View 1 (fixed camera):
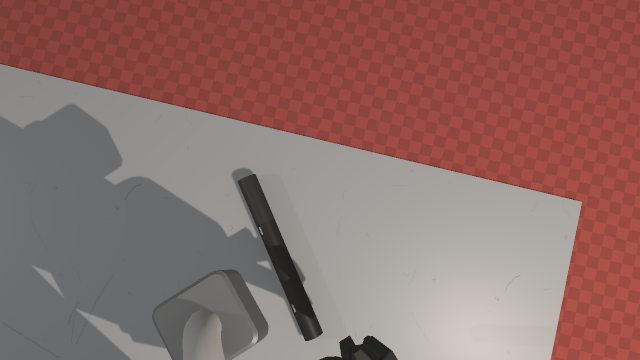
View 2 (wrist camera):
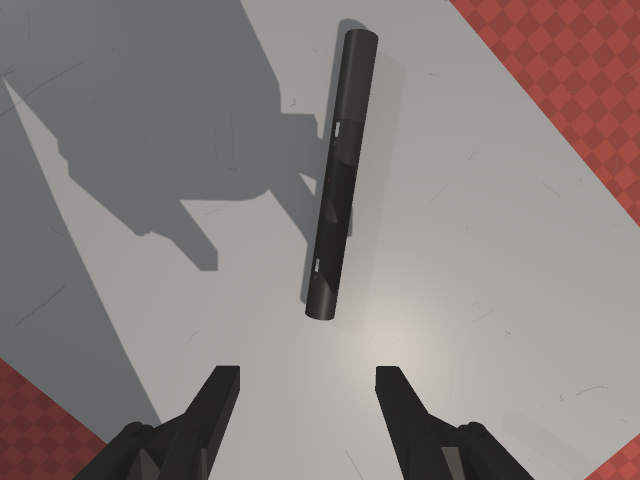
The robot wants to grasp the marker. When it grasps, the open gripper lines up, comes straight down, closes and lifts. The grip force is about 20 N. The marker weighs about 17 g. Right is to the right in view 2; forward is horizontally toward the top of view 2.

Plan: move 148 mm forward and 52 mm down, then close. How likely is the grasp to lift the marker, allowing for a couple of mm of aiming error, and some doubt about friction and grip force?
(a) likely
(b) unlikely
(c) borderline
b

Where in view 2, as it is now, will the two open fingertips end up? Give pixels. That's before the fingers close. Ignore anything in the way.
(252, 25) and (362, 28)
